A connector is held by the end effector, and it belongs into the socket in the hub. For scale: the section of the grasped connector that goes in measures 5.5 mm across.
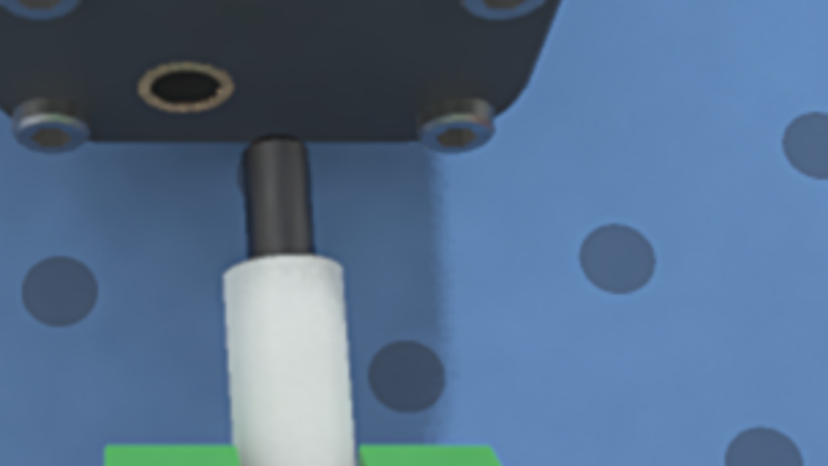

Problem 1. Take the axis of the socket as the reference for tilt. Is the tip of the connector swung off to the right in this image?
No.
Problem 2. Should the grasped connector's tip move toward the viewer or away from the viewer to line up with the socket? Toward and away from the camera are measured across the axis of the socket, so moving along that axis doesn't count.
Away
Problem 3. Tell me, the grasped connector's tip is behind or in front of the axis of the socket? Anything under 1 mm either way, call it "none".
In front
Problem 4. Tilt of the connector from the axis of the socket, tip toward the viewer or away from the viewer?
Toward
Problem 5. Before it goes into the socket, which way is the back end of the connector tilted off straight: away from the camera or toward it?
The back end is tilted 7° away from the camera.
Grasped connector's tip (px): [274, 143]
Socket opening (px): [185, 87]
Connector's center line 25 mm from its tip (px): [293, 445]
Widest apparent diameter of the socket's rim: 72 px
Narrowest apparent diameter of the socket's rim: 36 px
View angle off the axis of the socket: 60 degrees
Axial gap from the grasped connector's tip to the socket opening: 6 mm
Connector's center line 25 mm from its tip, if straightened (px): [281, 435]
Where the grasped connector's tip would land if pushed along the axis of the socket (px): [272, 73]
